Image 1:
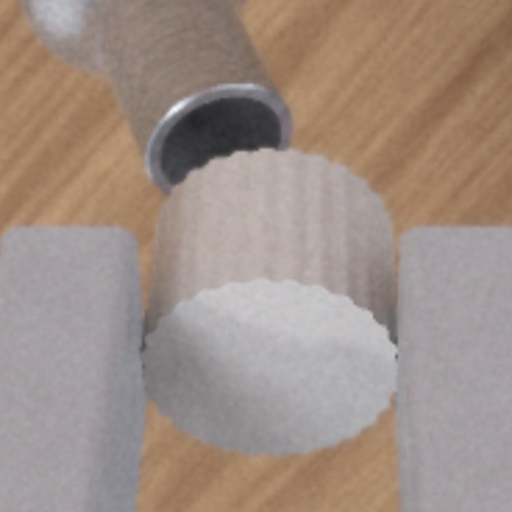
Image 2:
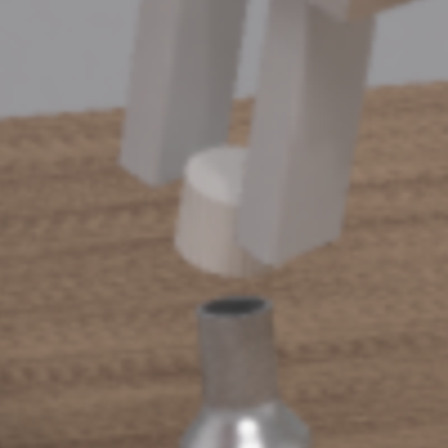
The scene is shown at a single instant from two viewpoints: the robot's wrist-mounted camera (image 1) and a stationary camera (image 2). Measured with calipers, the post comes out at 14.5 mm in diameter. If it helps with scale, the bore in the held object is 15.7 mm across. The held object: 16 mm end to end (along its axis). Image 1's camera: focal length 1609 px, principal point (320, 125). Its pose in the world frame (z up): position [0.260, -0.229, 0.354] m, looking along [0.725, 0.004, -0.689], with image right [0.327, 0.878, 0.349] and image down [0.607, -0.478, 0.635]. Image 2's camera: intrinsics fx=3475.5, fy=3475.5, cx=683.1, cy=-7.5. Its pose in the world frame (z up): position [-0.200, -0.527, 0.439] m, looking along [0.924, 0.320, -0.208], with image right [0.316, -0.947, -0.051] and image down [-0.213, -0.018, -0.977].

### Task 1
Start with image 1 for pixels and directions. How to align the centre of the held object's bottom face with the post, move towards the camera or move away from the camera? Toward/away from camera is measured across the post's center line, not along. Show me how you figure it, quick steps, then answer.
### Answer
Image 1: leading end at (274, 239), post at (221, 146)
Image 2: leading end at (231, 246), post at (233, 306)
Let g be the gap along the axis, d the offset away from image 1's camera, and s the offset to the right in image 1
s ≈ 0.7 mm
In image 1 it looks 9.5 mm out along the axis: 0.71 g + 0.7 d = 9.5
In image 2 it looks 11.3 mm out along the axis: 0.96 g + 0.24 d + 0.15 s = 11.3
Solving: g = 11.1 mm, d = 2.3 mm
So: towards
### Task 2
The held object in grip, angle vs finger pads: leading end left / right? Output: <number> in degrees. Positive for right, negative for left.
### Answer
0
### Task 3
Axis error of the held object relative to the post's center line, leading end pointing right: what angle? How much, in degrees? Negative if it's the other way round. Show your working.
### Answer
Leading end at (274, 239)
10 mm back along its center line: (271, 321)
If it were straight, that would be at (313, 320)
The difference has a component of 37.7 px left
At about 11.84 px/mm, that's 37.7 / 11.84 = 3.2 mm
Its back end leans asin(3.2 / 10) = 19° that way, so its leading end points right
So: 19
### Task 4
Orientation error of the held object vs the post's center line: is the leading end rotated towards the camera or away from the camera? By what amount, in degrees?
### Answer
away, 9°
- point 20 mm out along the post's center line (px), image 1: (293, 300)
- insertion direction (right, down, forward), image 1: [-0.35, -0.64, 0.69]
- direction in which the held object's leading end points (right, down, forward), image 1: [0.00, -0.63, 0.77]
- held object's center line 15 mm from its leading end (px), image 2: (242, 179)
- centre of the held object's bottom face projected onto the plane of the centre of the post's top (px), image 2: (236, 302)
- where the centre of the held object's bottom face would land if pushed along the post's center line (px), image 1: (235, 158)
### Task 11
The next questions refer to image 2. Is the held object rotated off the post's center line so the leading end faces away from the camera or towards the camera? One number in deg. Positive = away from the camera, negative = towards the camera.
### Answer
17
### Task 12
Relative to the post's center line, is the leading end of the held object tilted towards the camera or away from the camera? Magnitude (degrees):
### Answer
away, 17°
